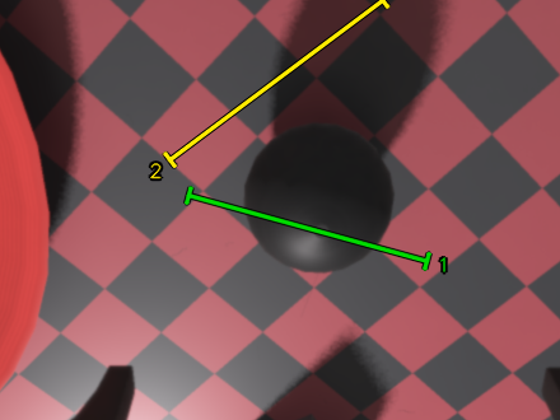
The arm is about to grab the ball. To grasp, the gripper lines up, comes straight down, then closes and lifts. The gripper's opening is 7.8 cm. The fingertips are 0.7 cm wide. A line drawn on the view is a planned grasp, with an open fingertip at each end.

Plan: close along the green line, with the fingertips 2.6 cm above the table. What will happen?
It's held firmly, and lifts cleanly.
